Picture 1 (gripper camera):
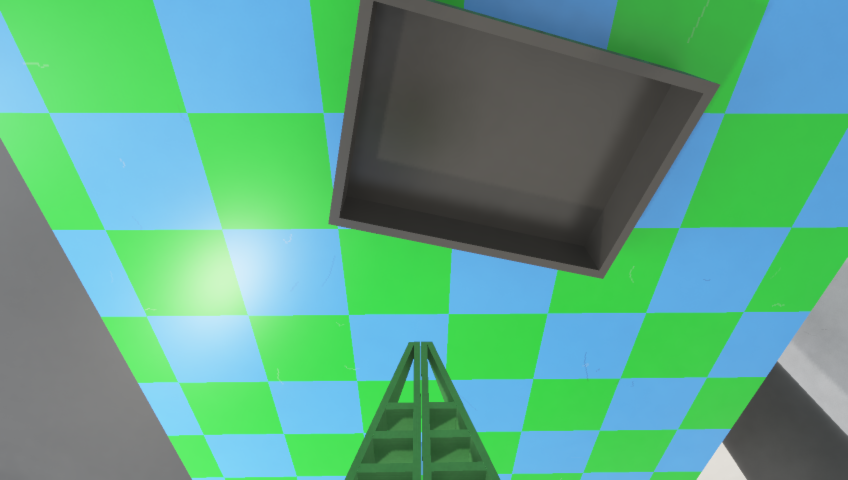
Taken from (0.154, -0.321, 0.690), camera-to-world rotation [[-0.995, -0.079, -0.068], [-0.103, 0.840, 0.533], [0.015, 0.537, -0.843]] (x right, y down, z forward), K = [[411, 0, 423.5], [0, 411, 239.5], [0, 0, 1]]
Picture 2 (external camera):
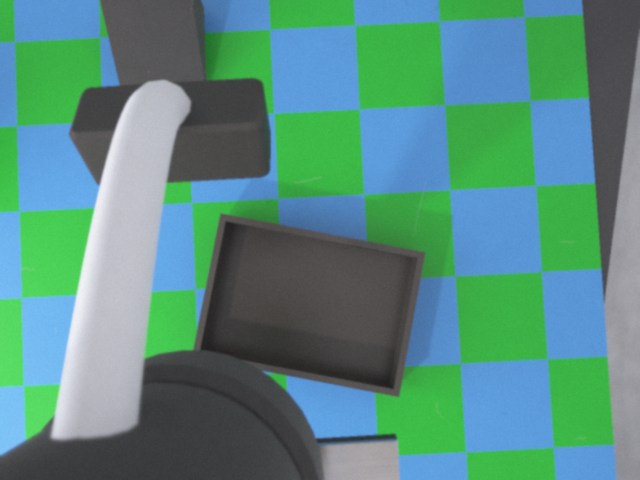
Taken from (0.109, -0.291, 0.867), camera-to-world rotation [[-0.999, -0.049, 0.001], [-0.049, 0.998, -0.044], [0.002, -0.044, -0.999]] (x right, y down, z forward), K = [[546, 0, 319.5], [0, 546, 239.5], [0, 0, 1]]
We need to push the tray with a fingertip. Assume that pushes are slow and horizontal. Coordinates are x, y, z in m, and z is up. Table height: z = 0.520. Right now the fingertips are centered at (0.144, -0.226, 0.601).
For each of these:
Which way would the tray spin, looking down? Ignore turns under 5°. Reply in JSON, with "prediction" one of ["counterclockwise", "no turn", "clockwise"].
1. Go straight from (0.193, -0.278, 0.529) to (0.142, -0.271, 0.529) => {"prediction": "no turn"}
